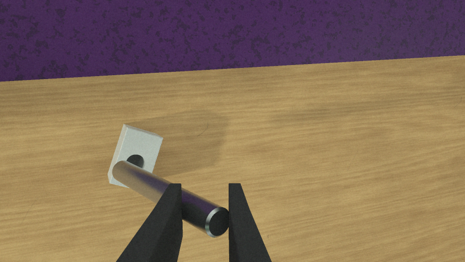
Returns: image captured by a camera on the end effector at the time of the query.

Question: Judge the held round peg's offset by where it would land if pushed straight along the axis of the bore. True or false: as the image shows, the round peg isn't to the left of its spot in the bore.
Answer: False
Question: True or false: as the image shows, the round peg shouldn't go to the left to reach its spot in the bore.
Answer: True
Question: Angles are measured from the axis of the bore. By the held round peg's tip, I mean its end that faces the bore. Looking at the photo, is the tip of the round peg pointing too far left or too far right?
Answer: It's pointing too far left.
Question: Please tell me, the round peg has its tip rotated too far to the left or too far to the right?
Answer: Too far to the left.
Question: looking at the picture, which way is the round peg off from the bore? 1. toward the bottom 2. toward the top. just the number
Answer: 2
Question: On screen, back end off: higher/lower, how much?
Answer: Lower, 3°
